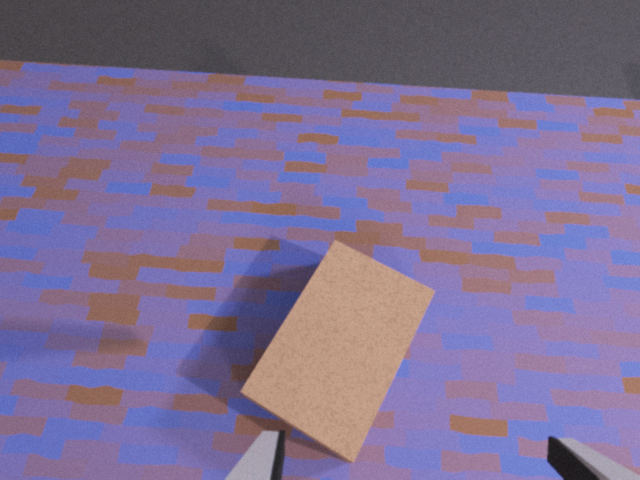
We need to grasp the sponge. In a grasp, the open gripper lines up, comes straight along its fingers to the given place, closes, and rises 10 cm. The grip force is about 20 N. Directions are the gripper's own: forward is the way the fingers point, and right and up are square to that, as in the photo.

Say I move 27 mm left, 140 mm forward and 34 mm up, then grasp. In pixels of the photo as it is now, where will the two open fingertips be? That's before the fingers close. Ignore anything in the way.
(260, 271) and (388, 274)

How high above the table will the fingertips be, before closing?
12 mm

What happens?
A finger hits the sponge on the way in.
